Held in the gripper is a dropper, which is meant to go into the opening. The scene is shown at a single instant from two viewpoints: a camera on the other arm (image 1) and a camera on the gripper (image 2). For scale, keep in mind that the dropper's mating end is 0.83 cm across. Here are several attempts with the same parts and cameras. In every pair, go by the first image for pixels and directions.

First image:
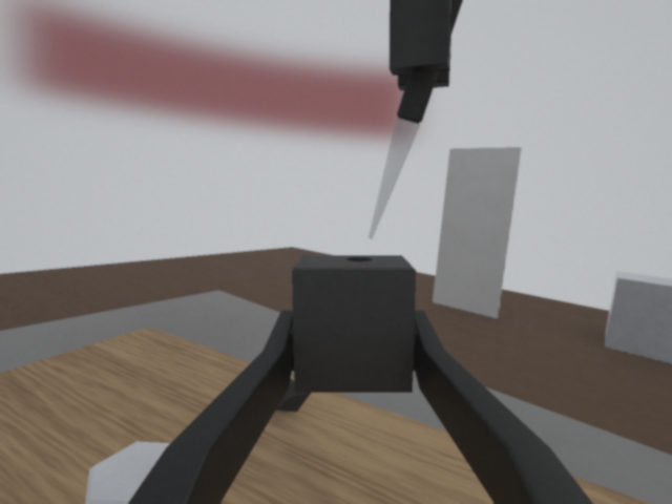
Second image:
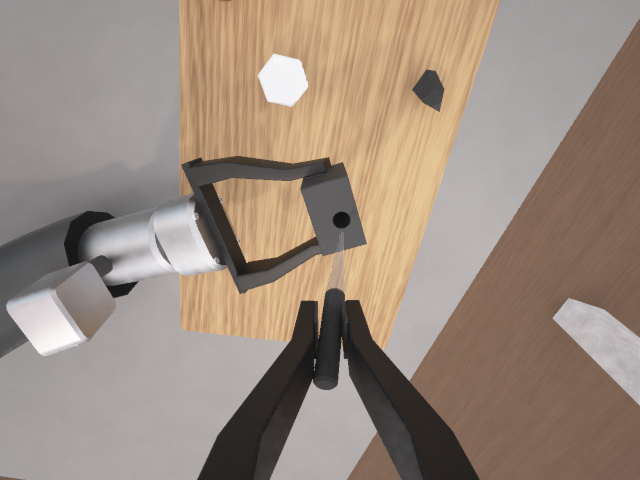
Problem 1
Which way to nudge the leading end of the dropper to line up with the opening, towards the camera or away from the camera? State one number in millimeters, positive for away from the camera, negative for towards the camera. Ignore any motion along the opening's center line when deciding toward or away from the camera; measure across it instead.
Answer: 1.2
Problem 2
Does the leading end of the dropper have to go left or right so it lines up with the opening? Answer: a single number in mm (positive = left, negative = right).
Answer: 4.1
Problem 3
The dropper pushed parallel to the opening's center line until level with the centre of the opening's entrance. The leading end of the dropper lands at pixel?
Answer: [369, 259]

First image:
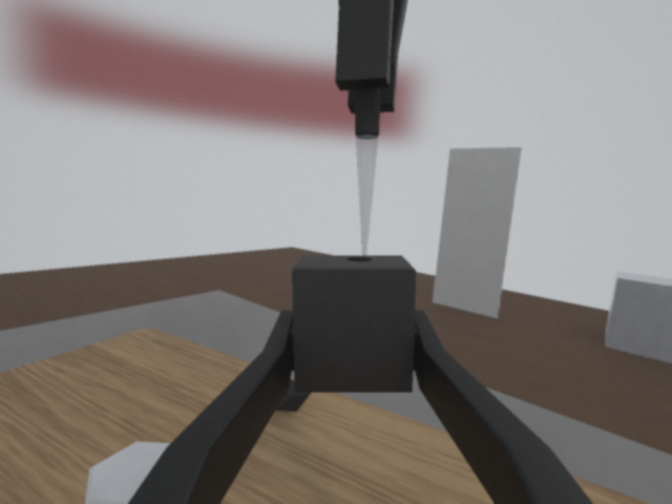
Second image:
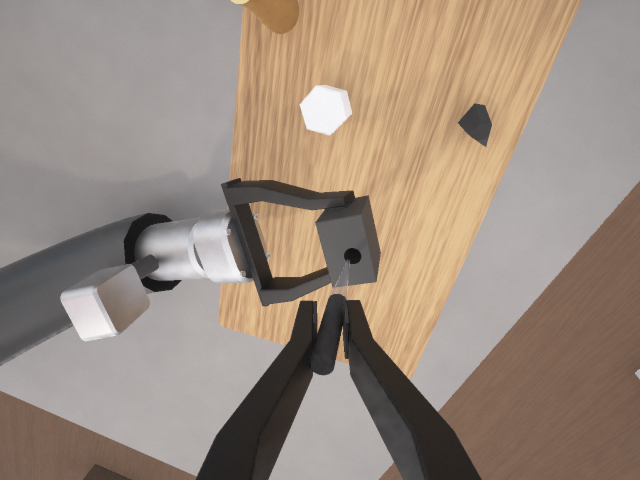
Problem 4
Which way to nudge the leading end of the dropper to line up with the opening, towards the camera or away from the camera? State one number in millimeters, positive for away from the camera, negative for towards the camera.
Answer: 2.6
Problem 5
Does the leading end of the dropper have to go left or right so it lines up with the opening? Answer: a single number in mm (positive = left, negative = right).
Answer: 1.9
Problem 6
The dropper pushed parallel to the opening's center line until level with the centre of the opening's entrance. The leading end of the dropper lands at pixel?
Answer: [364, 260]

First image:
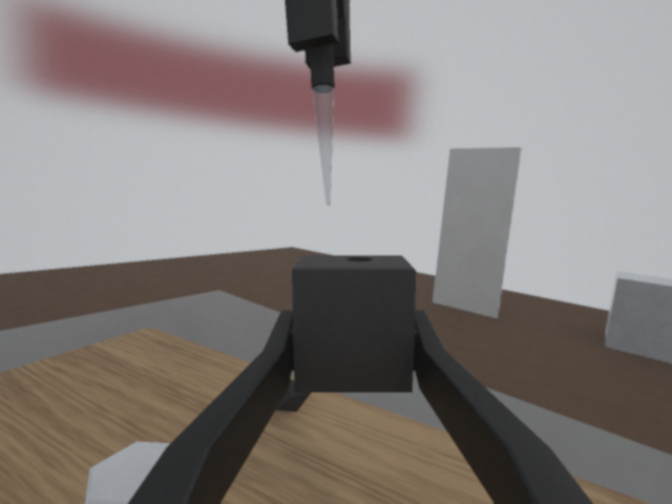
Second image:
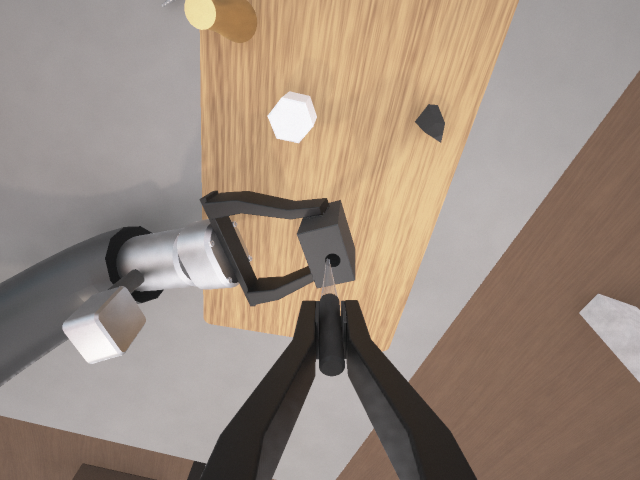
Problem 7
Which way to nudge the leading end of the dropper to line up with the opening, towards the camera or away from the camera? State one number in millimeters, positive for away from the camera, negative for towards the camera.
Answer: -2.0
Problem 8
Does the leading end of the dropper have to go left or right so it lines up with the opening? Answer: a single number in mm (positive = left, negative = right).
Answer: -11.8
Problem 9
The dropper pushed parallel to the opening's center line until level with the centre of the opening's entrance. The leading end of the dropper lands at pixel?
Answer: [328, 258]

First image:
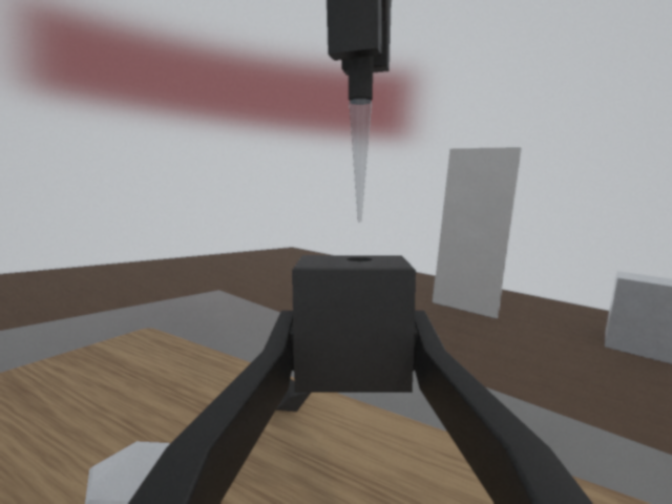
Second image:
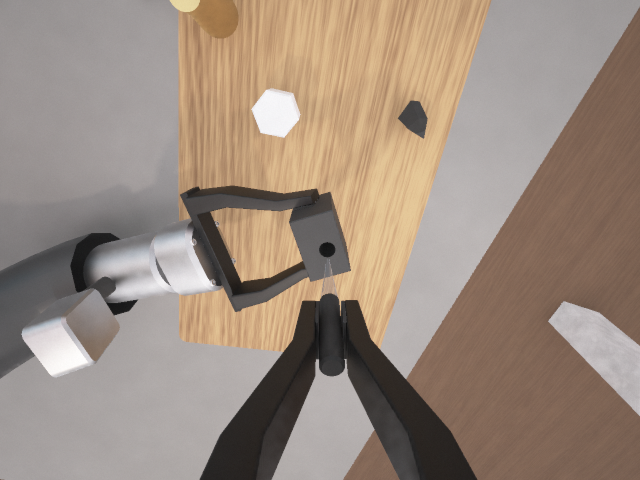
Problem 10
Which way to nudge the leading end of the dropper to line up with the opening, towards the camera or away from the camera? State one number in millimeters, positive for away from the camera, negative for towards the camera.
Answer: -0.1
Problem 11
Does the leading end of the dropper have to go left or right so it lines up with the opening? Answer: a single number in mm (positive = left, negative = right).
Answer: 0.0
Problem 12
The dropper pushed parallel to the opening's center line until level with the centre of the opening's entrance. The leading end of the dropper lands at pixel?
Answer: [359, 259]

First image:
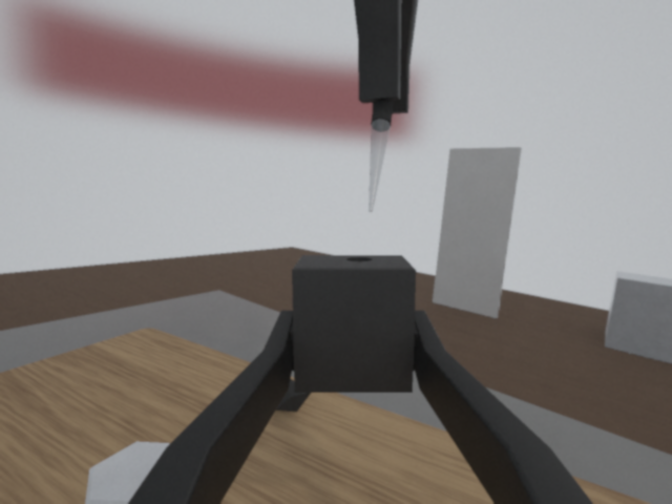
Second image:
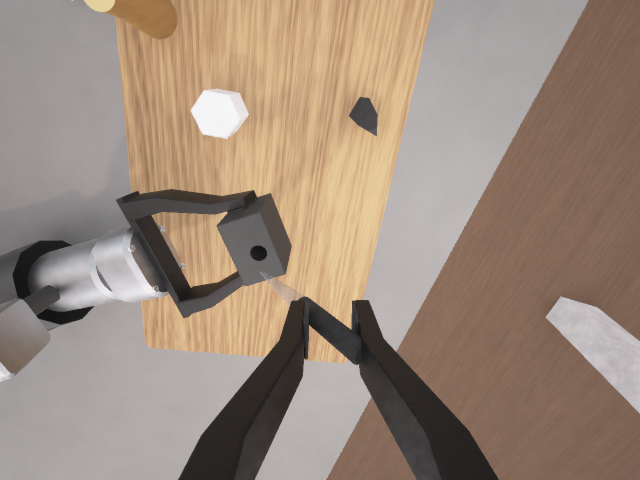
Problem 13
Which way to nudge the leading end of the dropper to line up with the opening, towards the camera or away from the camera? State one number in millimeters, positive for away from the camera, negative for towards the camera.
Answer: -3.4
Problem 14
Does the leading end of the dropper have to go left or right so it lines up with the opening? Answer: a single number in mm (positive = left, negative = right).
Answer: 4.2
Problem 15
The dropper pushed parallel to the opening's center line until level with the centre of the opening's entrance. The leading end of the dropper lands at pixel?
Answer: [370, 257]
